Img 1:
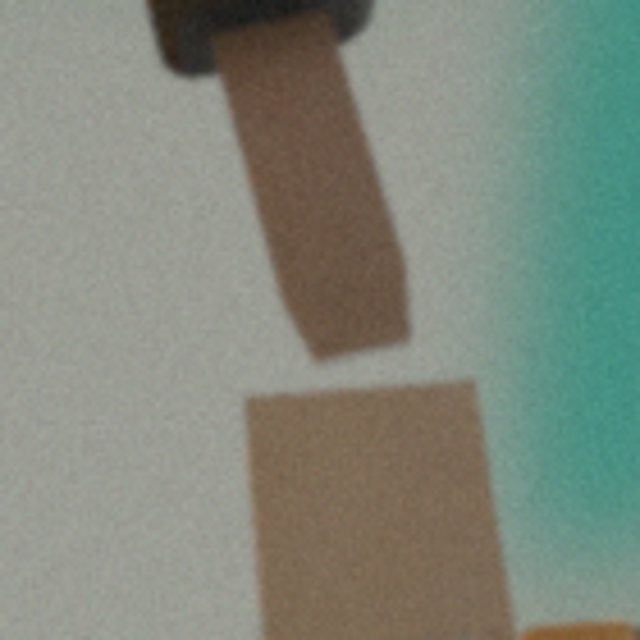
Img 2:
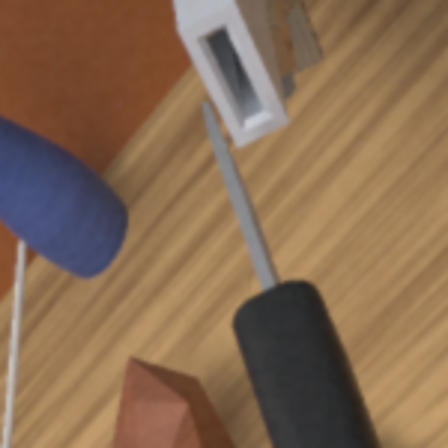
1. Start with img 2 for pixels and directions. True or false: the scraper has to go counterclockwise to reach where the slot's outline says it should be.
True.
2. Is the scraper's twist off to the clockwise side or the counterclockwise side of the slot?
clockwise
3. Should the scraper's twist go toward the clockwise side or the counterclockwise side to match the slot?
counterclockwise
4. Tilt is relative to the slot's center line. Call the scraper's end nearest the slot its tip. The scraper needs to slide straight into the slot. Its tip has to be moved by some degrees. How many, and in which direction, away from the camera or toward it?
6 degrees, away from the camera.
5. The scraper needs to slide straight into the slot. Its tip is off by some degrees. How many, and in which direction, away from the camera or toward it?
6 degrees, toward the camera.
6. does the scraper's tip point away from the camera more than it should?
no
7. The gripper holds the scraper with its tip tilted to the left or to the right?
The tip is tilted to the left.
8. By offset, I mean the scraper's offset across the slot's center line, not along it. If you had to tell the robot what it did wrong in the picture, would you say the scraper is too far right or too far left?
I'd say it's too far left.
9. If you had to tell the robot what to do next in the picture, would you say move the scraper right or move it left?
I'd say move it right.
